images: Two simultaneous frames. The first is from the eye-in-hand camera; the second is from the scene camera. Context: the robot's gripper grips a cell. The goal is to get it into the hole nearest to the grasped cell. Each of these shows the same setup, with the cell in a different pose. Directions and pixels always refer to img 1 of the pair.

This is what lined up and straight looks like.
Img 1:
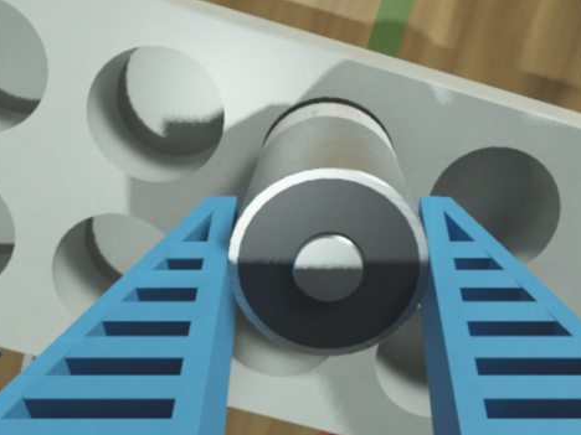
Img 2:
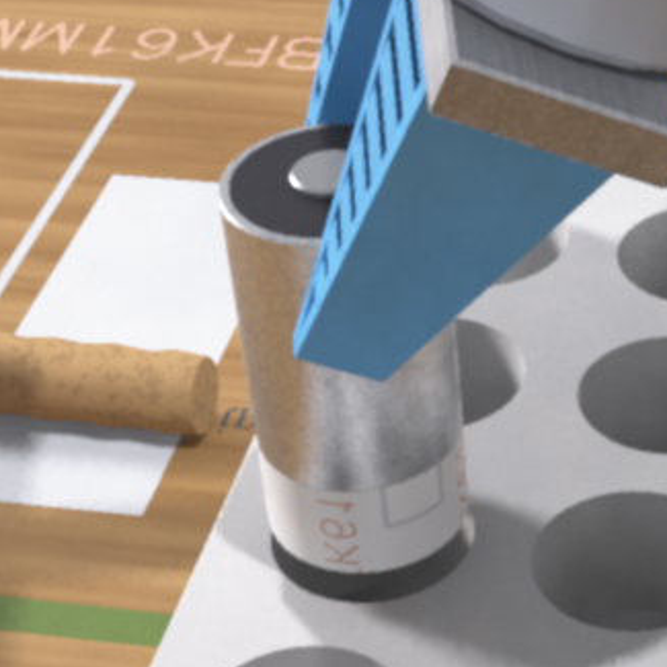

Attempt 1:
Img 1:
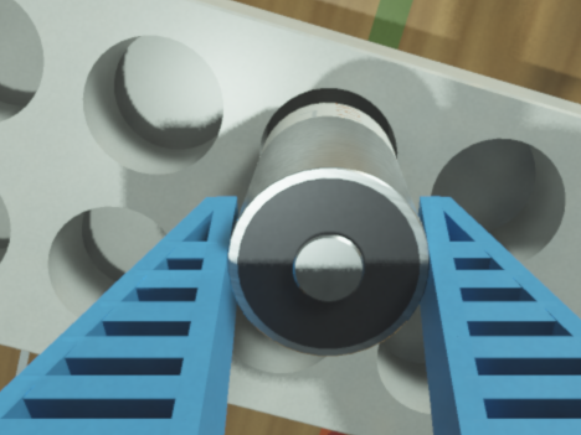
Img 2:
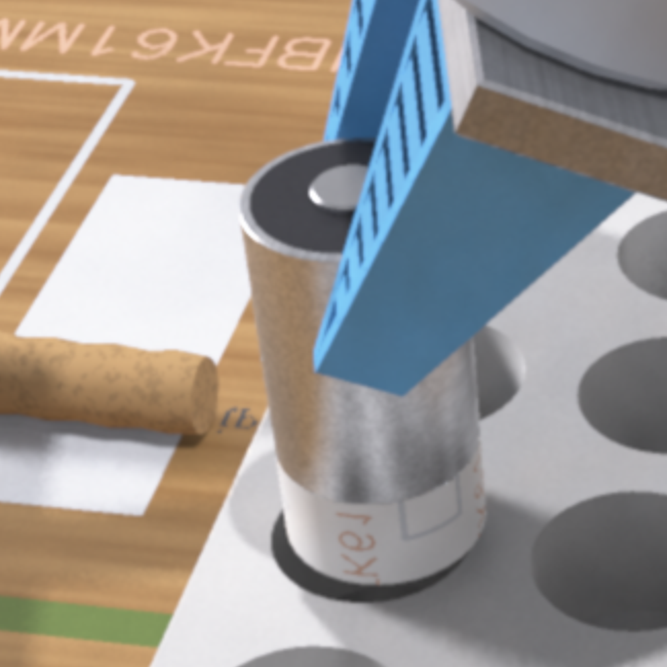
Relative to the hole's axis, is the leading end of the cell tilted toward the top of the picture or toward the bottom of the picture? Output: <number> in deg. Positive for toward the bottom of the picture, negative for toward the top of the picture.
0
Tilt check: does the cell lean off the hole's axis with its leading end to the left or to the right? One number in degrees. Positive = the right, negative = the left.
0
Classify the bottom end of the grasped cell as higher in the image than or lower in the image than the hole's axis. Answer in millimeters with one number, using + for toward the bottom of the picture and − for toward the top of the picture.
2
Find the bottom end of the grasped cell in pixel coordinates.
[327, 169]
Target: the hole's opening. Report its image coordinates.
[328, 156]
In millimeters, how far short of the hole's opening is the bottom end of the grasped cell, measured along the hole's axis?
2 mm
